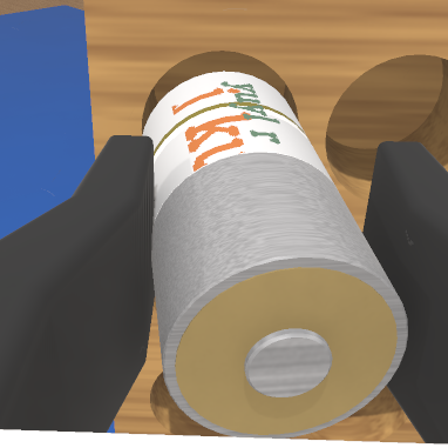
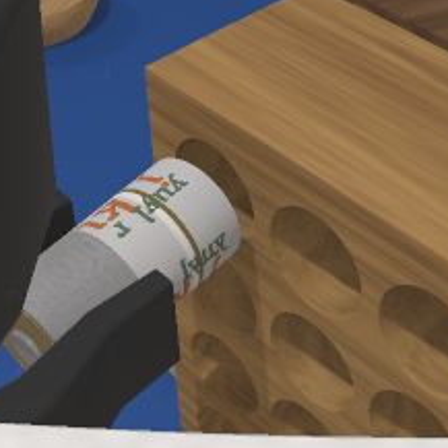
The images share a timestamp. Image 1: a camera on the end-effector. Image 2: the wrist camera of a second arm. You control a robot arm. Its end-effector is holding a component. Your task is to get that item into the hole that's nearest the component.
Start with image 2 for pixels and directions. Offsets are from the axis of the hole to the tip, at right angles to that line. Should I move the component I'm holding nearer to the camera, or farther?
I should move it nearer.

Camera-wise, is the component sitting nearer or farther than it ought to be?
farther

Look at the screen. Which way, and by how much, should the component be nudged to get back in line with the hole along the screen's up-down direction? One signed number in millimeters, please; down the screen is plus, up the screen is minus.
-0.8 mm

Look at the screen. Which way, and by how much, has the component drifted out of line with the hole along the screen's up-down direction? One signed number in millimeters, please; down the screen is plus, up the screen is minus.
+0.8 mm

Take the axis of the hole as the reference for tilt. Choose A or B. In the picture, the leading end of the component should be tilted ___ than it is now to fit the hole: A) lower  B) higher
A

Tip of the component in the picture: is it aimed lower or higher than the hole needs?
higher

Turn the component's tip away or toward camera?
toward

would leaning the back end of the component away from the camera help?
yes

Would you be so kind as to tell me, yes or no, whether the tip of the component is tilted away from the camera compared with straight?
Yes
